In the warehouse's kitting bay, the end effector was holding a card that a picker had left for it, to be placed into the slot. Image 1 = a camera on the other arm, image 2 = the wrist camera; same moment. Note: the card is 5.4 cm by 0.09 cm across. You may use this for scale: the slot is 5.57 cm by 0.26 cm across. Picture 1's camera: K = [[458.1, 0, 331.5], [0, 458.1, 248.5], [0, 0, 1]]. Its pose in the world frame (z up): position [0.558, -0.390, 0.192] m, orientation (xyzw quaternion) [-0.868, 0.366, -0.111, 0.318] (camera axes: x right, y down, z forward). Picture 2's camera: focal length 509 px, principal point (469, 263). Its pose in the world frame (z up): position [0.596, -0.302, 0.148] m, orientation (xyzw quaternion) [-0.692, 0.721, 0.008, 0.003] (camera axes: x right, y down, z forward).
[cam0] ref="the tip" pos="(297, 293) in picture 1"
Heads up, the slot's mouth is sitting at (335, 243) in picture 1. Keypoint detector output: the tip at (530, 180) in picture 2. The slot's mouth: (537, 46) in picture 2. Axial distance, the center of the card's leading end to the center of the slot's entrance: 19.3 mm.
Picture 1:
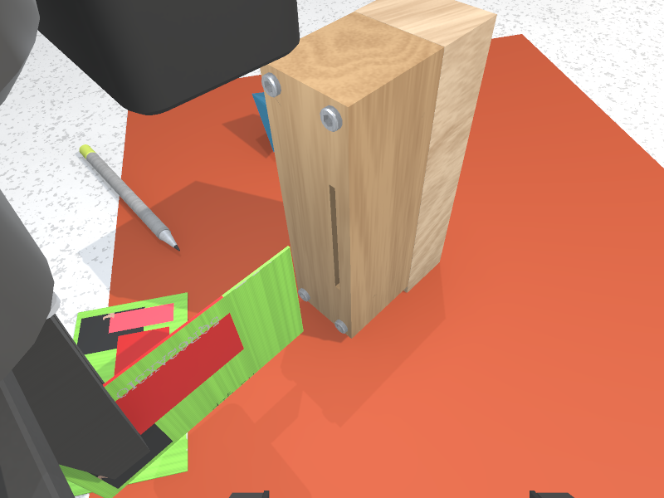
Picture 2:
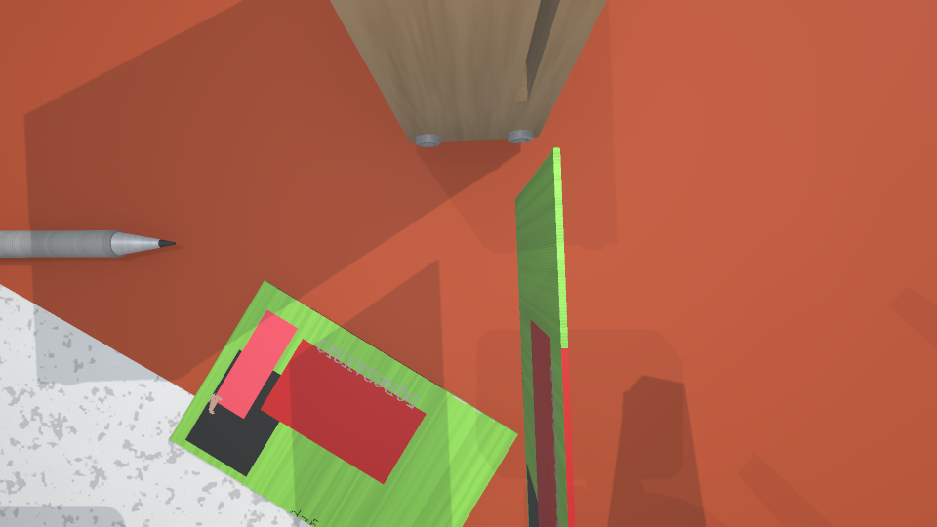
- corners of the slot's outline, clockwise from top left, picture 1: (329, 184), (334, 188), (339, 290), (335, 286)
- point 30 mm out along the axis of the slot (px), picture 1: (270, 294)
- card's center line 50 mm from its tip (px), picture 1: (178, 390)
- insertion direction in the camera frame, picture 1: [0.71, -0.56, 0.42]
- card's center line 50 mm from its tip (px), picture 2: (542, 456)
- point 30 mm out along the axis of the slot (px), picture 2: (544, 236)
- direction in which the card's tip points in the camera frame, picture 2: [-0.04, -1.00, -0.01]
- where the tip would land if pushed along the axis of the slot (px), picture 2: (526, 73)
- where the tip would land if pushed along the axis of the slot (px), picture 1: (335, 262)
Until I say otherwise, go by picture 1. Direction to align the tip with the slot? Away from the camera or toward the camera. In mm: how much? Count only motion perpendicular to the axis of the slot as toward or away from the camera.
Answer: toward, 10 mm
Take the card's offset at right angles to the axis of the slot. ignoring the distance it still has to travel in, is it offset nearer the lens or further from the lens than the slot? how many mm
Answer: further from the lens, 10 mm
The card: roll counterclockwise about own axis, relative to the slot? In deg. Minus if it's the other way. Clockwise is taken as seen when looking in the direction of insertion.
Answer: -1
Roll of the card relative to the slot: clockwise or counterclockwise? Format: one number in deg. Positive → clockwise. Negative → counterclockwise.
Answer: 1
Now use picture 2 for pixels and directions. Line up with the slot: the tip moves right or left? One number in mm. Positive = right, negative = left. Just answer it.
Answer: 2
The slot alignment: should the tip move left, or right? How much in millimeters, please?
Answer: right, 2 mm
